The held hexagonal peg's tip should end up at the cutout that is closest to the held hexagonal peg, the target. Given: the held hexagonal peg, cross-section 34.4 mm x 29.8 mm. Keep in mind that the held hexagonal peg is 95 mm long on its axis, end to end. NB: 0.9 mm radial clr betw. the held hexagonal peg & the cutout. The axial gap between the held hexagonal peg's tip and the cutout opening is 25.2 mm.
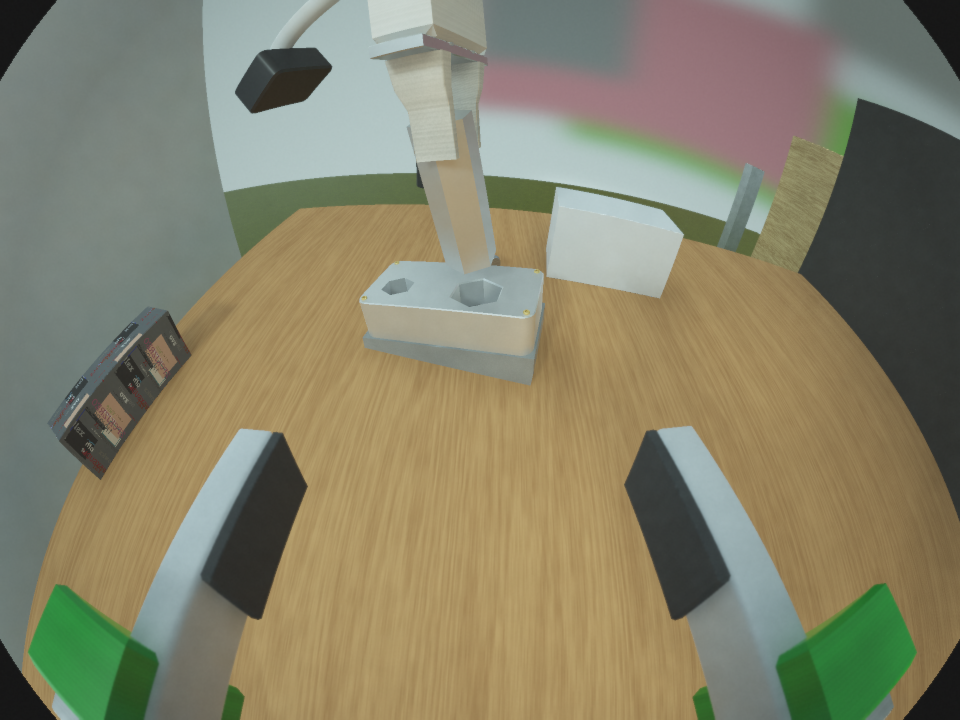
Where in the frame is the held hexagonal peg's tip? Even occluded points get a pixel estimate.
(471, 257)
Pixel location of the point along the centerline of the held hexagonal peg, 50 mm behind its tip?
(456, 190)
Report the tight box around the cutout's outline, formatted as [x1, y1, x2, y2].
[451, 279, 501, 305]
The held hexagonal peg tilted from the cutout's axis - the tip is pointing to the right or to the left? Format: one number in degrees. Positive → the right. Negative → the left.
7
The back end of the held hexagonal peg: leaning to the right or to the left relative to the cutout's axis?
Left
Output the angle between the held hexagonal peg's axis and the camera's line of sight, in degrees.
54°
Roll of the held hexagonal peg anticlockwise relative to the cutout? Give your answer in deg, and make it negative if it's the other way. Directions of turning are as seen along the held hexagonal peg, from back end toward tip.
-1
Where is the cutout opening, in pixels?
(476, 291)
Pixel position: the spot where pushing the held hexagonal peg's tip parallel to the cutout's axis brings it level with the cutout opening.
(473, 290)
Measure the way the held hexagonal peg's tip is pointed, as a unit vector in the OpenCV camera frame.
[0.16, 0.58, 0.80]
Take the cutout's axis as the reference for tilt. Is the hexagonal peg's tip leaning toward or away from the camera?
It's leaning away from the camera.
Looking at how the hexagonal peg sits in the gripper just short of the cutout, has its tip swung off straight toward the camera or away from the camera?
Its tip has swung 11° away from the camera.
